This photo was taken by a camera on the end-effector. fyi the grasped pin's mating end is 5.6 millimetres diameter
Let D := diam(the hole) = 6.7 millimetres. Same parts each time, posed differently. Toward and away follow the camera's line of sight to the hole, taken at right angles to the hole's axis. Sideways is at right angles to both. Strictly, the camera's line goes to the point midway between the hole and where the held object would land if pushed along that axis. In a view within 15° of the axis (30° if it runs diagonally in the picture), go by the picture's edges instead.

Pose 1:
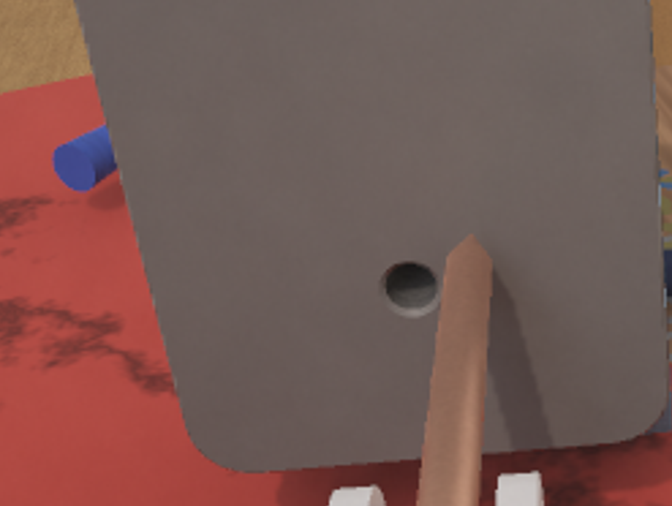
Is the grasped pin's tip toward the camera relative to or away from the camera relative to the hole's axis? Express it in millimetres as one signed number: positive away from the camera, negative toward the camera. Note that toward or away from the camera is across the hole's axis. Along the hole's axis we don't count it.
-9.4
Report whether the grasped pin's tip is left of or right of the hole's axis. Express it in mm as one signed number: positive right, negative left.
+6.8
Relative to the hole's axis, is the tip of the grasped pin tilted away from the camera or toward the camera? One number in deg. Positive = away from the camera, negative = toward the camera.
+1

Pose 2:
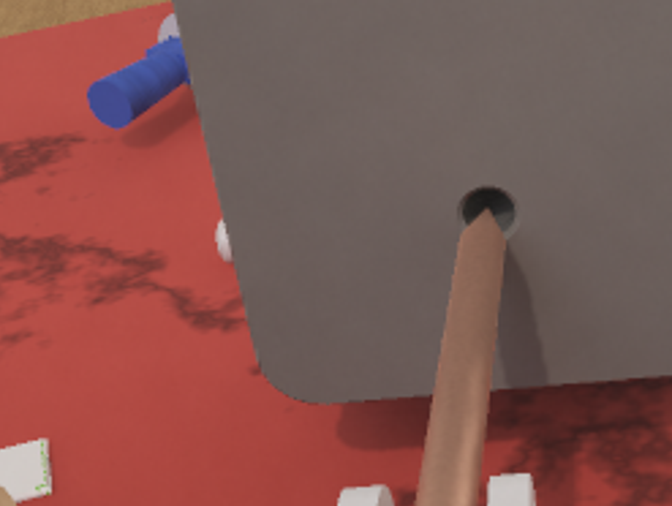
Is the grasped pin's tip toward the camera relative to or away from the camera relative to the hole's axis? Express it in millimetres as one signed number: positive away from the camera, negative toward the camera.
-1.6
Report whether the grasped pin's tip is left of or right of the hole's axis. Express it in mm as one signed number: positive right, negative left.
-0.3
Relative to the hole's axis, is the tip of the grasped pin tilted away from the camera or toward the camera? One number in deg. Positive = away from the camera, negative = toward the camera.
-1

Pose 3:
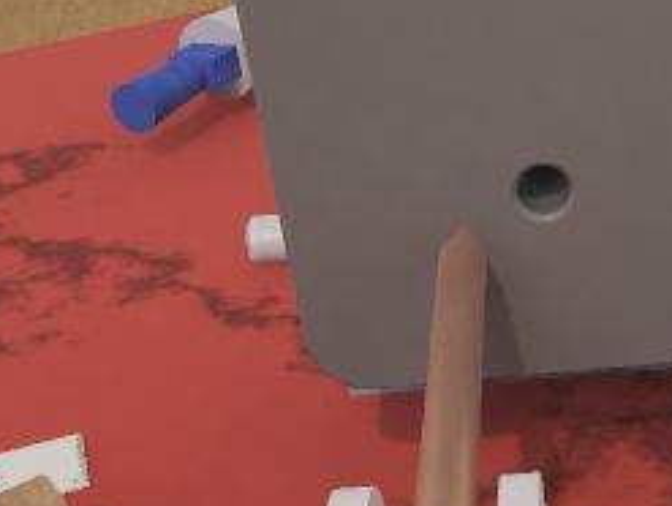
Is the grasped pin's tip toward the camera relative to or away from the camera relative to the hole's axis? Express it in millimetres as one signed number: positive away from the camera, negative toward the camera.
+4.5
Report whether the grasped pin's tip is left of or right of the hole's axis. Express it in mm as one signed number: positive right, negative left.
-10.0
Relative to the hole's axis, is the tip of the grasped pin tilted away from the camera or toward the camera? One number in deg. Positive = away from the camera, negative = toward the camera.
0

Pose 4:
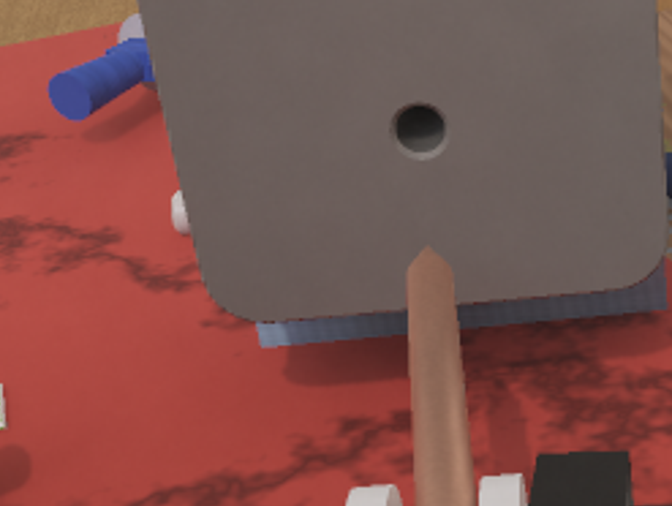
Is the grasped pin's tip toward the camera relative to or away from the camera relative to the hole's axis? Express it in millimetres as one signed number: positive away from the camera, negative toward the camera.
+8.7
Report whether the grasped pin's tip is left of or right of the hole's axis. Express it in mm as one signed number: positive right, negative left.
+2.6
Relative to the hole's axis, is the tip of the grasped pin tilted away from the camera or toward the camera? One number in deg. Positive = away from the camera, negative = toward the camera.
+2

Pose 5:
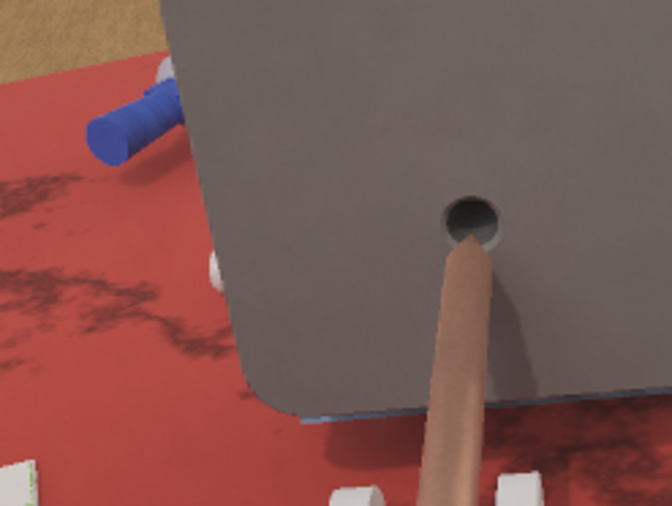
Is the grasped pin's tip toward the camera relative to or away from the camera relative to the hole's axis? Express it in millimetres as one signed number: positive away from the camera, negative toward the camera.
0.0
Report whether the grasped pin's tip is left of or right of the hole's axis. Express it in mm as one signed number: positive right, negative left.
0.0
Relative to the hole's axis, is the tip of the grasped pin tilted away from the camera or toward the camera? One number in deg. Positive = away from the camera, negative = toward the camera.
0

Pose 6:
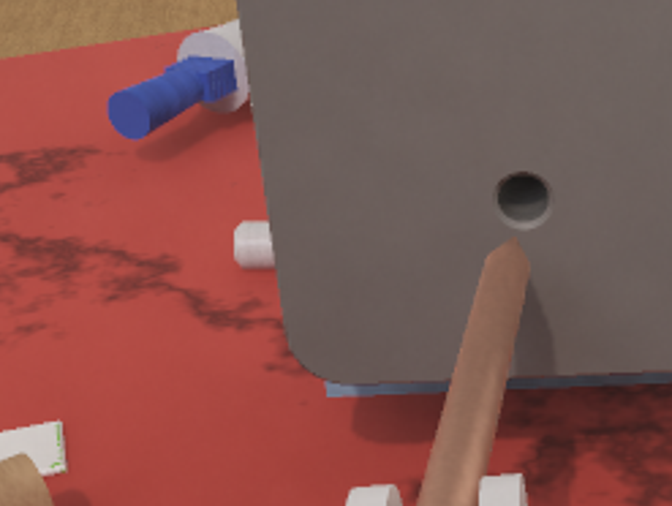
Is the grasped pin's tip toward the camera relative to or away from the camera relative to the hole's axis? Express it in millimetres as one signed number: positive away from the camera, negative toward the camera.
+2.1
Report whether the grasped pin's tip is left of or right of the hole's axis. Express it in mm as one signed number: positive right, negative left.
-1.1
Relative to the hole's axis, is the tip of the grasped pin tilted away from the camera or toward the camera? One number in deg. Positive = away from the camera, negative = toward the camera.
0

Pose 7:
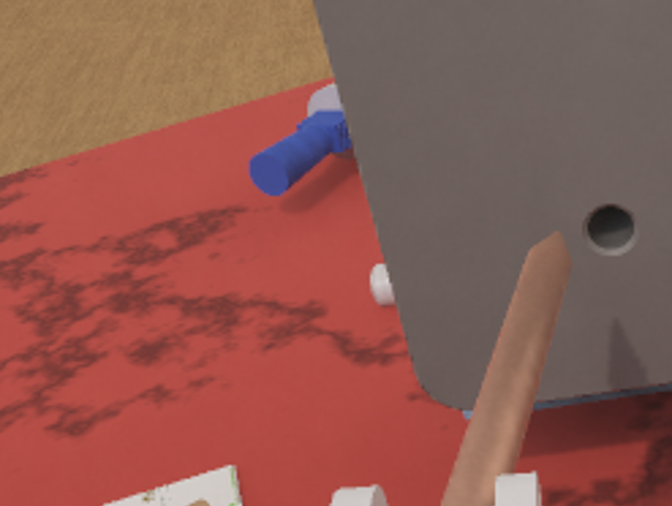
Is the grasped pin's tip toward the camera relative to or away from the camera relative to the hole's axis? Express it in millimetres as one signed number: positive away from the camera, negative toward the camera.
-9.4
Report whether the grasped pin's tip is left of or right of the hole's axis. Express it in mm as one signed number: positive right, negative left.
-7.1
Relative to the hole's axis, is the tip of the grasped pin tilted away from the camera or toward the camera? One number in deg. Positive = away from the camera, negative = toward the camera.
0

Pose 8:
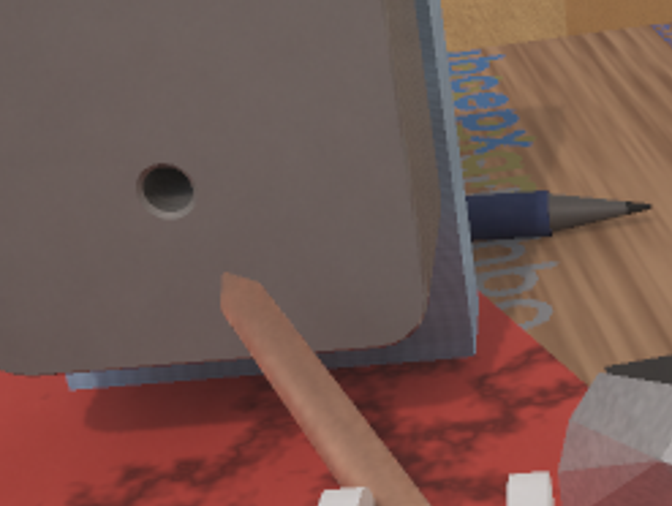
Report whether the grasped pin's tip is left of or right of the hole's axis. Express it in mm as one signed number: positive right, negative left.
+11.2
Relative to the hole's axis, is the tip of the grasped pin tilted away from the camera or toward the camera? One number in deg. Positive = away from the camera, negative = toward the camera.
+15
